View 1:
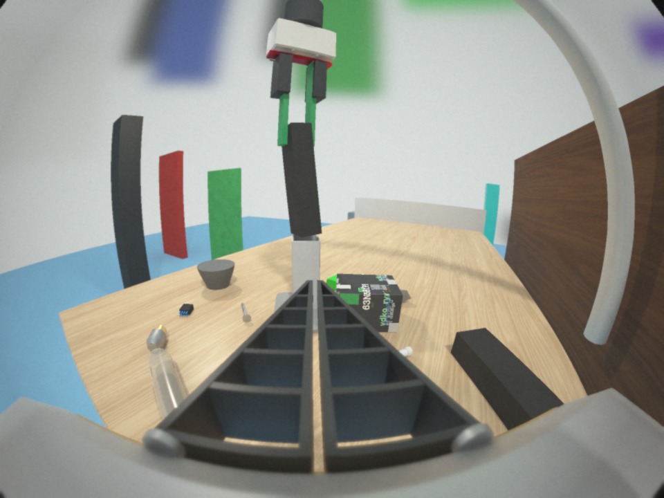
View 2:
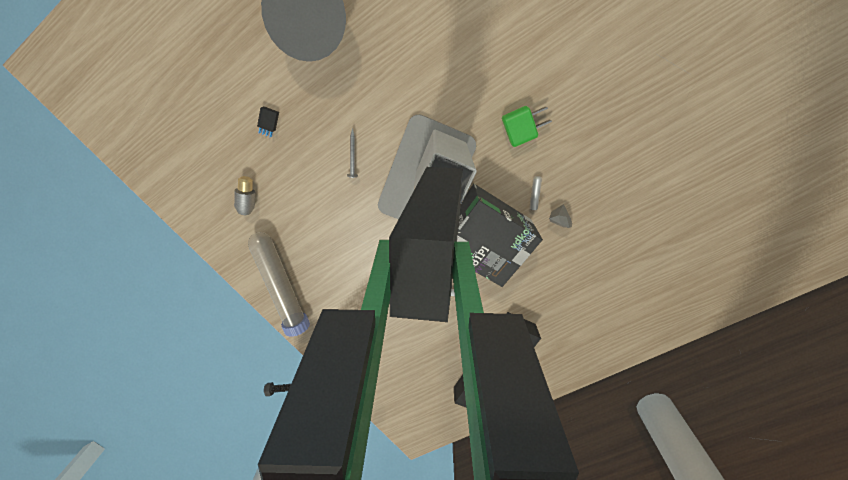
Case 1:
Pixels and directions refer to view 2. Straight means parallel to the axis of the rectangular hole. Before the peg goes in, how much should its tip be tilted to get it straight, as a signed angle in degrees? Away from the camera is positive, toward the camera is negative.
-3.9°
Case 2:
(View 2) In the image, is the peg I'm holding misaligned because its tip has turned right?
Yes
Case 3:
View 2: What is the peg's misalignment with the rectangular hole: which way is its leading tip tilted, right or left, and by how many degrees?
Right, 5.6 degrees
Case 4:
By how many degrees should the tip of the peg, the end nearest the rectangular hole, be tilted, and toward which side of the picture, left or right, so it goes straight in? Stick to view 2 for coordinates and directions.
5.6° to the left
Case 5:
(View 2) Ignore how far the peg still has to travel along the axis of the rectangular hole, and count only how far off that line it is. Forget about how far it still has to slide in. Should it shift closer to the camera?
Yes
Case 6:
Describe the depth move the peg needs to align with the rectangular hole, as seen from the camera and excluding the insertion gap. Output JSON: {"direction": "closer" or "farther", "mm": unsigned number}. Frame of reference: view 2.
{"direction": "closer", "mm": 1.6}
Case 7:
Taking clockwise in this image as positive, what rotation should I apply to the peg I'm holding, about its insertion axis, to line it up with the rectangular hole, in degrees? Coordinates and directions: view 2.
+20.8°
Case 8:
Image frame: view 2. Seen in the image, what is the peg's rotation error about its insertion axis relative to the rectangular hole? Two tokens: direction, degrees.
anticlockwise 20.8
